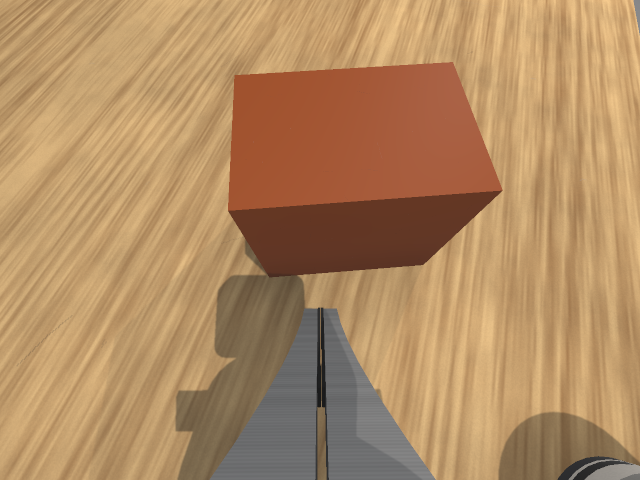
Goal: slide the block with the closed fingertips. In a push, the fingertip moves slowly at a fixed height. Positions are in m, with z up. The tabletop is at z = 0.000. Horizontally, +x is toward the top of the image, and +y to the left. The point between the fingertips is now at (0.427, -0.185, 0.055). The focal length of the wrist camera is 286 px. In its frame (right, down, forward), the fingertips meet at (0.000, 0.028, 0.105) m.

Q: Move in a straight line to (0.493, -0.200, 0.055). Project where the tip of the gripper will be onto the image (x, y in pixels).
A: (353, 167)

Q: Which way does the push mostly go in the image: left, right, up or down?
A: up

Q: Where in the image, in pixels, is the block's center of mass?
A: (346, 187)

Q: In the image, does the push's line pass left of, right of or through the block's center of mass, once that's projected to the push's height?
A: Through it

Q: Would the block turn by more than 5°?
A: No.
